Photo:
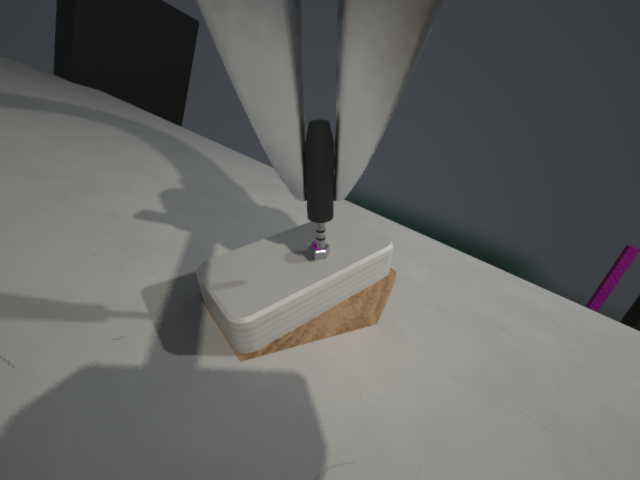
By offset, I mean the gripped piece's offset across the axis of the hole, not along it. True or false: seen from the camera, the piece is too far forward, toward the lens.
True
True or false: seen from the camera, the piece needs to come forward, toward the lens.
False
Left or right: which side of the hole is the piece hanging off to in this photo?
right
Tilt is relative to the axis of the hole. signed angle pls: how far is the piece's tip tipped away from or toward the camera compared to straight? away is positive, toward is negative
+3°
